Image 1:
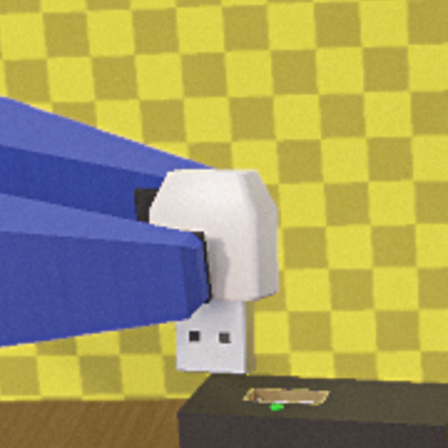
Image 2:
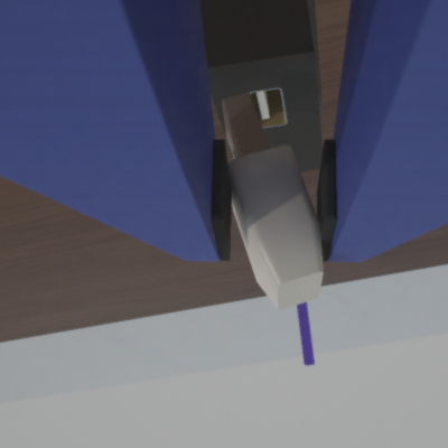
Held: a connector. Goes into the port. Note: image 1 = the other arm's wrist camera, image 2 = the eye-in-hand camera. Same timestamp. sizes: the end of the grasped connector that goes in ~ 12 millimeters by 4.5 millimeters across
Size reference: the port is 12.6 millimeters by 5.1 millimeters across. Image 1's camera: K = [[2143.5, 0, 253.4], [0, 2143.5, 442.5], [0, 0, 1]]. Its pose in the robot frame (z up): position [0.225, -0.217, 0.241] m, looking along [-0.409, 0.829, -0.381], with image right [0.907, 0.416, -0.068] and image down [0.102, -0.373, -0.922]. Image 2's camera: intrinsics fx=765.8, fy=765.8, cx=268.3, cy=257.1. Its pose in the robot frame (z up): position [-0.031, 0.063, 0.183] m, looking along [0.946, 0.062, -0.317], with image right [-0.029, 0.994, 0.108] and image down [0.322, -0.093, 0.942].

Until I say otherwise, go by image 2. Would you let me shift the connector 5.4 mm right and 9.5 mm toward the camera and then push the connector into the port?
No. That move goes the wrong way. Tilt the connector's rear end 12° left, pivoting on its tip. Roll it 6° counterclockwise, as seen from its rear end. Move the connector 5.4 mm right and 9.5 mm away from the camera. Then guide it straight in.
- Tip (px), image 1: [216, 370]
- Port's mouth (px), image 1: [286, 396]
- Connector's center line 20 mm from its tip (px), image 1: [213, 245]
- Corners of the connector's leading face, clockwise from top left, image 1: [176, 371], [188, 367], [256, 370], [245, 374]
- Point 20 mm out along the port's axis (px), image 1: [278, 277]
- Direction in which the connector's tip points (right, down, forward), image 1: [0.02, 0.98, 0.19]
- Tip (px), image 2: [237, 114]
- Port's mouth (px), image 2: [268, 109]
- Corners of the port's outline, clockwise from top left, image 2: [249, 92], [279, 88], [286, 123], [258, 127]
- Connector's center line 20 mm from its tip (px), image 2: [275, 222]
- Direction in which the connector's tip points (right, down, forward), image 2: [-0.31, -0.89, 0.33]
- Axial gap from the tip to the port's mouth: 5.7 mm
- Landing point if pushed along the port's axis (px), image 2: [233, 83]
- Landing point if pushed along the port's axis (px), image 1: [219, 404]
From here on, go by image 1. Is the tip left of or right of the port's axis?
Left
